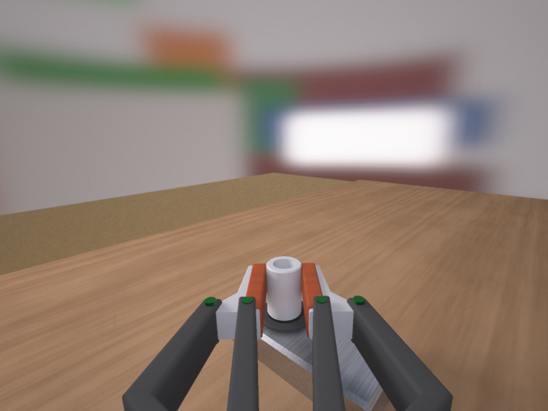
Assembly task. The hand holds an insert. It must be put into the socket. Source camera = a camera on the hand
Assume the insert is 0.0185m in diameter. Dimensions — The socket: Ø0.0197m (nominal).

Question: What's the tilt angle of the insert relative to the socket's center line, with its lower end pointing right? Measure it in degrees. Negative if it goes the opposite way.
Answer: 0

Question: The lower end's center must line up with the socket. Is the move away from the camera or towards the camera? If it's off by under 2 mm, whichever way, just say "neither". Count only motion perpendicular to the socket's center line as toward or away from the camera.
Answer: neither
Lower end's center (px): (284, 309)
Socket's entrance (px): (285, 311)
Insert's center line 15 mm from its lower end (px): (284, 284)
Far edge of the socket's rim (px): (285, 300)
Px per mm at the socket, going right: 1.8
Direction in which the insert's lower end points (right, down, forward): [0.02, 0.97, 0.24]
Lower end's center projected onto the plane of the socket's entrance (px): (284, 311)
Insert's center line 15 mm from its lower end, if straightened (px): (284, 284)
